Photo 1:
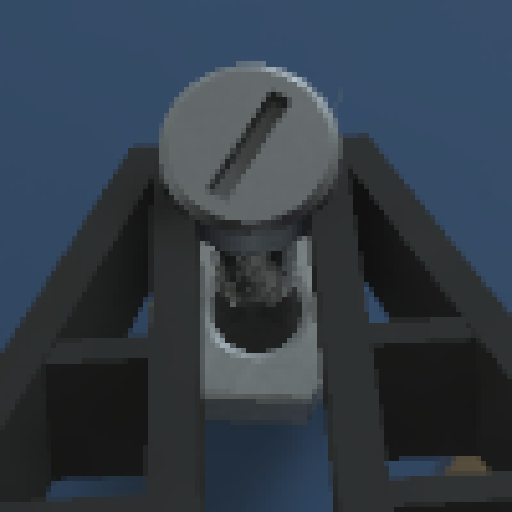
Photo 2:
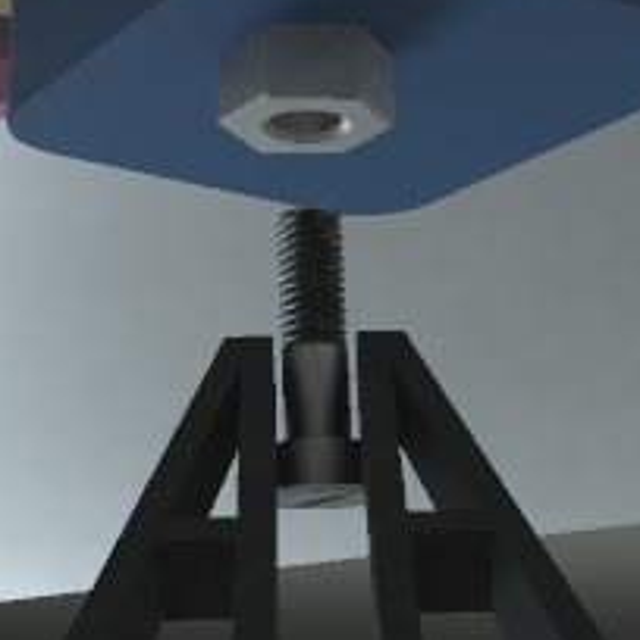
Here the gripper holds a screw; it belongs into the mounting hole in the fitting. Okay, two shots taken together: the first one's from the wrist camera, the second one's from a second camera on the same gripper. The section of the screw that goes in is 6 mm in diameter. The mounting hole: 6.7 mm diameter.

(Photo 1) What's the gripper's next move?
It's lined up and straight, so slide it straight in.
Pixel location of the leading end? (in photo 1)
[256, 271]
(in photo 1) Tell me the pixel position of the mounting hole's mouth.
[257, 306]
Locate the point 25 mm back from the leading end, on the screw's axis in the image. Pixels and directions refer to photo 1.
[249, 149]
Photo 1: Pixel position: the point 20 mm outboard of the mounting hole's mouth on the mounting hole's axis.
[262, 225]
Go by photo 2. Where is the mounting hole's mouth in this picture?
[306, 127]
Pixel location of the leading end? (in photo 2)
[309, 215]
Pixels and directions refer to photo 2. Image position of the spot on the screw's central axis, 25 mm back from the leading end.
[320, 492]
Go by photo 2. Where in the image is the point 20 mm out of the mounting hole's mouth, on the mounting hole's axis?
[307, 340]
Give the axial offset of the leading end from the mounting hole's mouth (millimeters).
8.4 mm
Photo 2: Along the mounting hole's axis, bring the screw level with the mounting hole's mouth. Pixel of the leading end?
[308, 128]
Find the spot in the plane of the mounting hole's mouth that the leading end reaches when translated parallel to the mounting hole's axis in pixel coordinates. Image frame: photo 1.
[254, 303]
